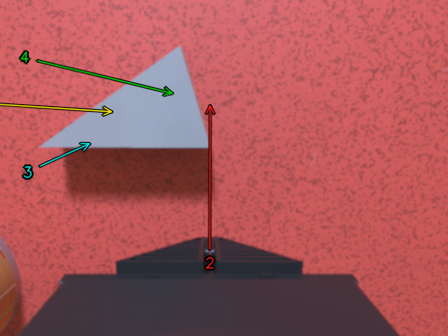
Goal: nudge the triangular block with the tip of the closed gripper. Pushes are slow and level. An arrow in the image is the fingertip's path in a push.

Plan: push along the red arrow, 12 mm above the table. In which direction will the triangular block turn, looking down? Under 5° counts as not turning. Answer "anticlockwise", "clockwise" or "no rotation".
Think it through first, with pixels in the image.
The push goes from (209, 249) to (210, 105).
In the image, it goes mostly up.
The center of mass is at (147, 114).
The push's line passes right of the center of mass.
Pushing up, right of the center of mass, turns it counterclockwise.
Answer: anticlockwise
